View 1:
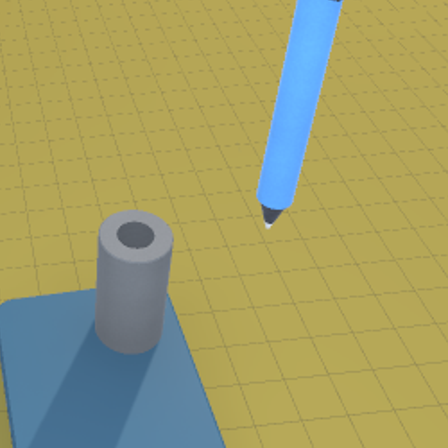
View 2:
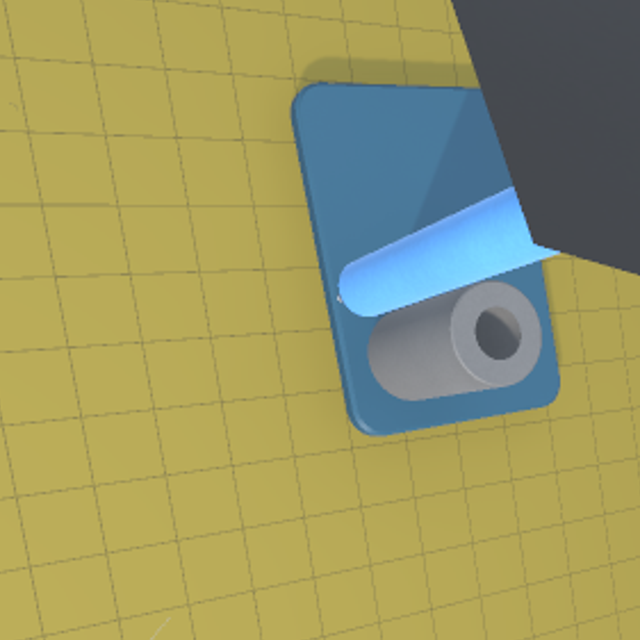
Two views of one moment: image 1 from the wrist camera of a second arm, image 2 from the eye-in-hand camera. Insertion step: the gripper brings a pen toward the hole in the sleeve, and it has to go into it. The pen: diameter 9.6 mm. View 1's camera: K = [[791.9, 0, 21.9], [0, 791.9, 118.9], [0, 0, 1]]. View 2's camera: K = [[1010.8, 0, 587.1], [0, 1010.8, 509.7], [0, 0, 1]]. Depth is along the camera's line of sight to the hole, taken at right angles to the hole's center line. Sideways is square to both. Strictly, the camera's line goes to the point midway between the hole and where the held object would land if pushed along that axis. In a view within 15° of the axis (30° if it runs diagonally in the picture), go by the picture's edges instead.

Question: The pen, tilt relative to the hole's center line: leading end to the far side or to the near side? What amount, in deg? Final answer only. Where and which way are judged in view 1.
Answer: Near side, 0.3 deg
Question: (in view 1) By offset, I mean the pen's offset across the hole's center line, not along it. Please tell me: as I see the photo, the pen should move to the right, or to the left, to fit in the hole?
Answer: To the left
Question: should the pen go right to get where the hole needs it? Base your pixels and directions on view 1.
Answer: no
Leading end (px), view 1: (267, 227)
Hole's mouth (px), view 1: (135, 234)
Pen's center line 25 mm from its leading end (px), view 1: (283, 158)
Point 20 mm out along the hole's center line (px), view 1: (139, 183)
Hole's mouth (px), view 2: (498, 333)
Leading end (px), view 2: (340, 298)
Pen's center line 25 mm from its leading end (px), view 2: (399, 274)
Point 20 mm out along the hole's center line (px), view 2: (552, 320)
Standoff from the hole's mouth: 6.0 mm
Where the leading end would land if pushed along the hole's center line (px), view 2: (327, 303)
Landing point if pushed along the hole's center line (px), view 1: (264, 242)
